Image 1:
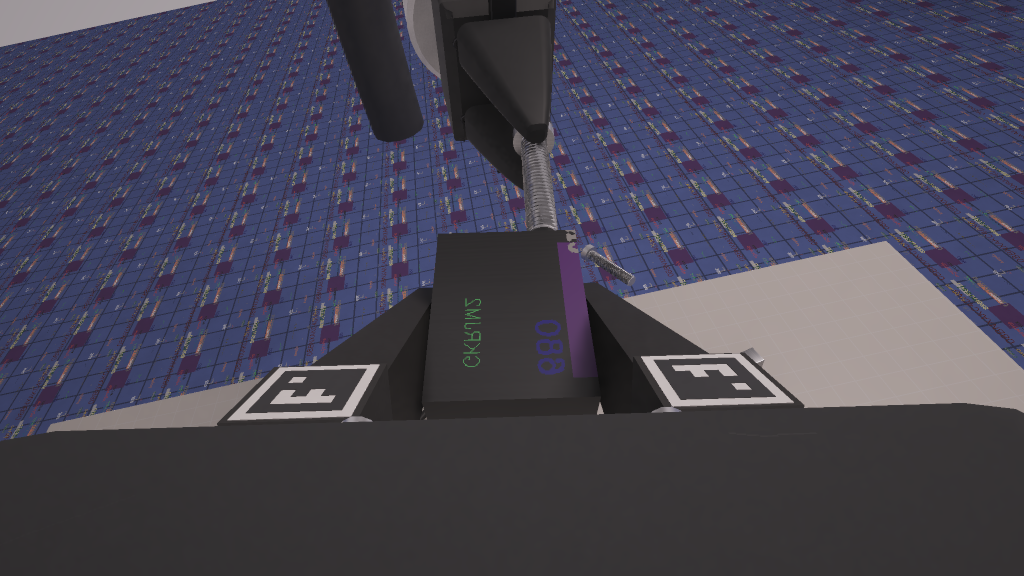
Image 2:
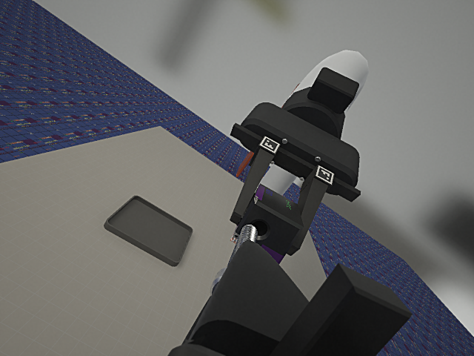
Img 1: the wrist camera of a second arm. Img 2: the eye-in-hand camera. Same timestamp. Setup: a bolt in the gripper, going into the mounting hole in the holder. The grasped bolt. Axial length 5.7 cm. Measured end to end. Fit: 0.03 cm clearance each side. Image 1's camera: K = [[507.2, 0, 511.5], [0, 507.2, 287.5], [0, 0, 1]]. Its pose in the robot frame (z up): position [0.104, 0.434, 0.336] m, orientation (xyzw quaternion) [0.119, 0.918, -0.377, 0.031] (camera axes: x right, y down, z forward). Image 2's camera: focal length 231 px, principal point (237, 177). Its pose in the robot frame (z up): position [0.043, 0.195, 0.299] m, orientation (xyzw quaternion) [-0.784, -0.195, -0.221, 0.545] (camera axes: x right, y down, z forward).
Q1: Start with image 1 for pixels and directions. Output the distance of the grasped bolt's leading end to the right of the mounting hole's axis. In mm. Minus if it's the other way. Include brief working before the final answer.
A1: Tip at (543, 237), mounting hole at (525, 266)
Gap along the axis ≈ 11.4 mm
Pushed straight in, it lands at (545, 265)
Its miss has a component of 19.8 px right
Scale that way ≈ 3.43 px/mm
Offset = 19.8 / 3.43 = 5.8 mm
=> +5.8
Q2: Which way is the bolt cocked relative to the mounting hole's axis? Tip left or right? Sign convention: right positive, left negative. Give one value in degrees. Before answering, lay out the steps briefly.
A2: Tip at (543, 237)
30 mm back along its center line: (537, 177)
If it were straight, that would be at (537, 177)
The difference has a component of 0.0 px right
At about 2.91 px/mm, that's 0.0 / 2.91 = 0.0 mm
Its rear end leans asin(0.0 / 30) = 0° that way
=> 0
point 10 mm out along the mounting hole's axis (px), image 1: (524, 242)
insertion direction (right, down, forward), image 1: [0.03, 0.76, -0.65]
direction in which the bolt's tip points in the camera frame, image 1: [0.03, 0.76, -0.65]
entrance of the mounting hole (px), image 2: (259, 229)
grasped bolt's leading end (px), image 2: (249, 231)
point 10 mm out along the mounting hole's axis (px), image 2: (257, 236)
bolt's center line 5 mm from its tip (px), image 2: (248, 235)
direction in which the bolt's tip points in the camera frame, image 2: [0.18, -0.18, 0.97]
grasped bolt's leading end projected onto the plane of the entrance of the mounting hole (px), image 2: (251, 224)
